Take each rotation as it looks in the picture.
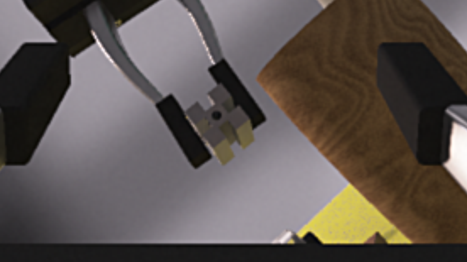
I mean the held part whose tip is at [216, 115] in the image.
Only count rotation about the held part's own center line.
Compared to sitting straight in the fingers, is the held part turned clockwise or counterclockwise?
counterclockwise
